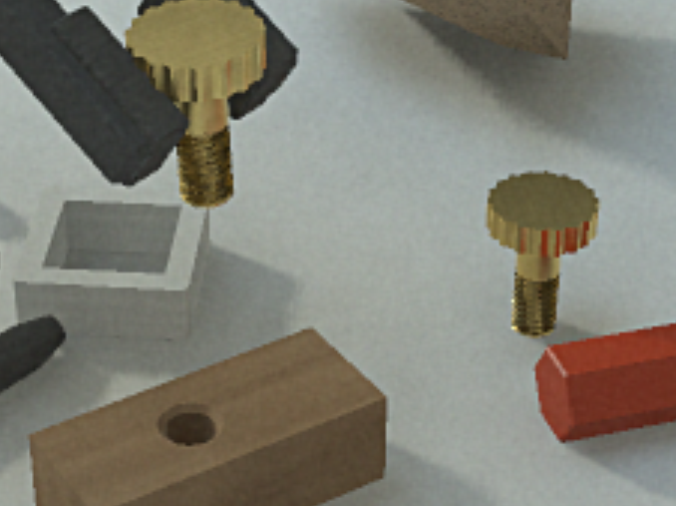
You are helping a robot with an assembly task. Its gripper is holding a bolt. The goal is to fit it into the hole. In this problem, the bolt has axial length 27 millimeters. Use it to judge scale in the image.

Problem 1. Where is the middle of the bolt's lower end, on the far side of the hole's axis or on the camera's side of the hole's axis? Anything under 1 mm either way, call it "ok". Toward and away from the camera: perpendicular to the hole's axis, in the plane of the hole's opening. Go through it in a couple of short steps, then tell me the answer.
Bottom at [207, 193], hole at [190, 424]
Gap along the axis ≈ 45.0 mm
Pushed straight in, it lands at [214, 436]
Its miss has a component of 13.0 px towards the camera
Scale that way ≈ 4.08 px/mm
Offset = 13.0 / 4.08 = 3.2 mm
Final answer: camera's side
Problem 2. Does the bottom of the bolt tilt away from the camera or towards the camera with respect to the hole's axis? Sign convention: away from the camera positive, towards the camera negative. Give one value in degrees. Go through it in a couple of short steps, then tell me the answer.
Bottom at [207, 193]
20 mm back along its center line: [197, 75]
If it were straight, that would be at [203, 71]
The difference has a component of 2.9 px towards the camera
At about 3.56 px/mm, that's 2.9 / 3.56 = 0.8 mm
Its top leans asin(0.8 / 20) = 2° that way, so its bottom points away from the camera
Final answer: 2
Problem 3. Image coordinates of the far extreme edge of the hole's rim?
[190, 407]
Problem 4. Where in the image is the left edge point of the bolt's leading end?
[180, 195]
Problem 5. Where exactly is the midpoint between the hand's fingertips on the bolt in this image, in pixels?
[213, 122]
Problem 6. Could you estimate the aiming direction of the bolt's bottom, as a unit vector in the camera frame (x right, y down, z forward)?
[0.08, 0.81, 0.59]
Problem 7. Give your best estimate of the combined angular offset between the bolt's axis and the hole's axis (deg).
3 deg
